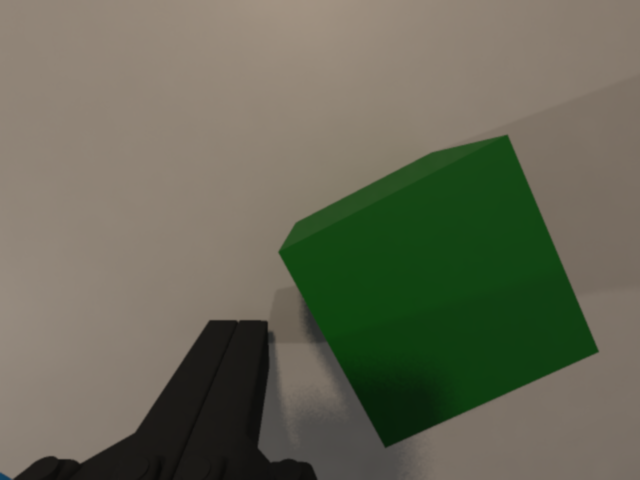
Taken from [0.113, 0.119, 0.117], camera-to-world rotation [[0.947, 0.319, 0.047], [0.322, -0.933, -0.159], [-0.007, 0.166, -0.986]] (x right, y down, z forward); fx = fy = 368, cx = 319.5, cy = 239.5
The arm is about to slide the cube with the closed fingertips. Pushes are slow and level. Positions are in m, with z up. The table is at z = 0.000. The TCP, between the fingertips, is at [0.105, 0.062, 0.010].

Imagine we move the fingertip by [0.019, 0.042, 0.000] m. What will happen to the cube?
It slides, and turns clockwise by about 25° (seen from above).
